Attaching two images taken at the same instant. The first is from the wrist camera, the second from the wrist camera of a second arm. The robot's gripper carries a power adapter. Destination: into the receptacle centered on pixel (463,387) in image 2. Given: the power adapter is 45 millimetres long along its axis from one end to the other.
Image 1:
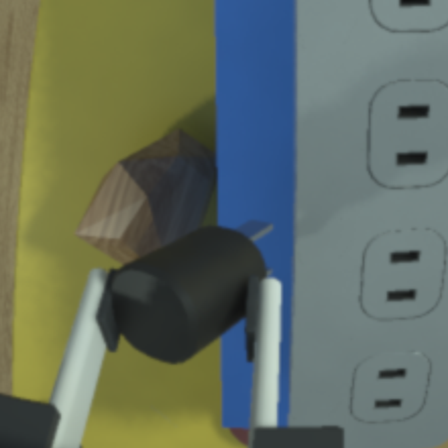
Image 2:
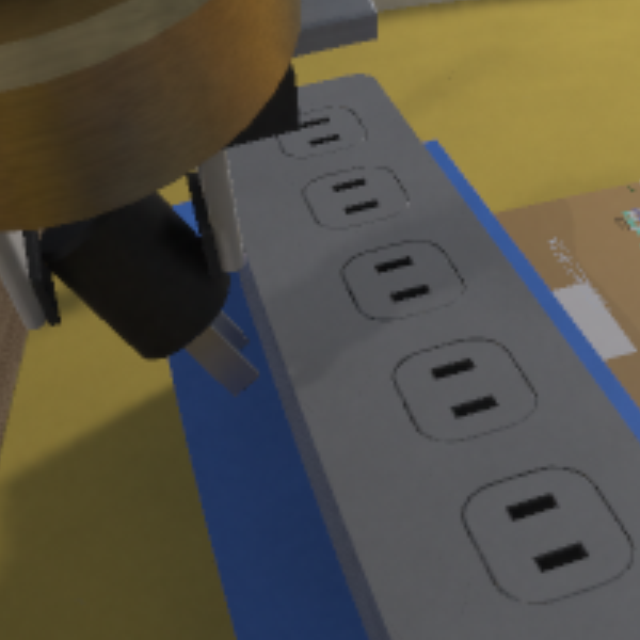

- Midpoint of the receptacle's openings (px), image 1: [403, 276]
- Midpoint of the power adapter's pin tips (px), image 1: [262, 246]
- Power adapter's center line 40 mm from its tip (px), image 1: [165, 307]
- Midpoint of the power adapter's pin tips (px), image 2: [242, 367]
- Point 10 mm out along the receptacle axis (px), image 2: [458, 344]
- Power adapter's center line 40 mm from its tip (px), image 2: [101, 227]
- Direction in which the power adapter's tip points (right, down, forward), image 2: [0.45, 0.58, 0.68]
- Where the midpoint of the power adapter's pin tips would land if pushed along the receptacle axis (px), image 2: [250, 399]
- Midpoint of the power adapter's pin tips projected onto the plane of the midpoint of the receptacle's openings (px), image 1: [263, 234]

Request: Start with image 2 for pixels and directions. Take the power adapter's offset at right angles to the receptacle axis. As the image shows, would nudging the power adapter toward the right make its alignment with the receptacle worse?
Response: No

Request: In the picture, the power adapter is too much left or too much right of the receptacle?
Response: Too much left

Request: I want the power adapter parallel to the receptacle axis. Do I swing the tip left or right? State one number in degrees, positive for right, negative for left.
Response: -27.1

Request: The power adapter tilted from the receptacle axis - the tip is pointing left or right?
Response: Right

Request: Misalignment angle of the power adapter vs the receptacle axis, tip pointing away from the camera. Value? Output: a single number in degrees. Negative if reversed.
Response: 1.0

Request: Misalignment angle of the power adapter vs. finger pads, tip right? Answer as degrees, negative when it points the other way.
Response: 27.0
